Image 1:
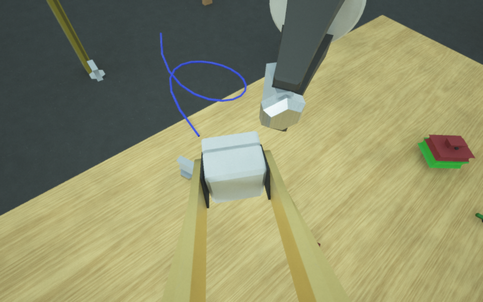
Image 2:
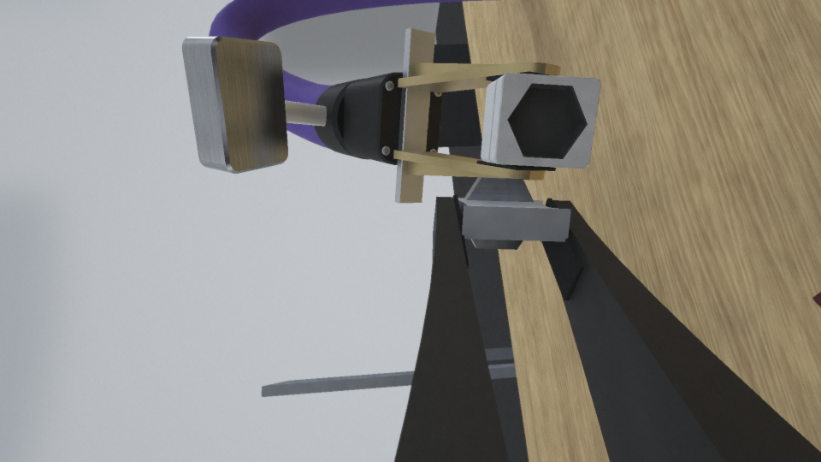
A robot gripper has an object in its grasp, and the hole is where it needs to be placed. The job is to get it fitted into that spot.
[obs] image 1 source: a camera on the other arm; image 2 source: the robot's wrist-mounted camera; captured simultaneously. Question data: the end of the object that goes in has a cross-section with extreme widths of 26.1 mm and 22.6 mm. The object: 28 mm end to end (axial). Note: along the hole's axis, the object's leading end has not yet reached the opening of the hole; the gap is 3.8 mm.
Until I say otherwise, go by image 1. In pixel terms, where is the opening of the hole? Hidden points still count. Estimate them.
(231,151)
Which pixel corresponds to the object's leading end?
(284,120)
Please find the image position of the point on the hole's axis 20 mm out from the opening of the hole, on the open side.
(226,123)
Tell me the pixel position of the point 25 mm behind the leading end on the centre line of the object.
(272,86)
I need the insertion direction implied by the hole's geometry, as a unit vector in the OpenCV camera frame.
[0.17, 0.84, -0.51]
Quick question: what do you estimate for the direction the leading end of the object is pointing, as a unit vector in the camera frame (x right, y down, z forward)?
[0.19, 0.85, -0.49]
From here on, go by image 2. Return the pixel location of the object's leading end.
(493,210)
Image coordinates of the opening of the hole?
(547,122)
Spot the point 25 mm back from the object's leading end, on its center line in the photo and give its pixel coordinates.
(513,222)
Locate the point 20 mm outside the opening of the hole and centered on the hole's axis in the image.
(574,118)
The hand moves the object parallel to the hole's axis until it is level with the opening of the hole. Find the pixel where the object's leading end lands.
(490,208)
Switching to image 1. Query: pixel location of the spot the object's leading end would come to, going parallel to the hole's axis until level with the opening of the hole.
(286,126)
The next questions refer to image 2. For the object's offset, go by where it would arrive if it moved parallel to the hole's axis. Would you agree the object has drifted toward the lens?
Yes
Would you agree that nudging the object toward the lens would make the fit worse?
Yes
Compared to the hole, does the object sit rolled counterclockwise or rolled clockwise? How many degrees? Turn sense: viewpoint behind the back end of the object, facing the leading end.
counterclockwise, 1.1°
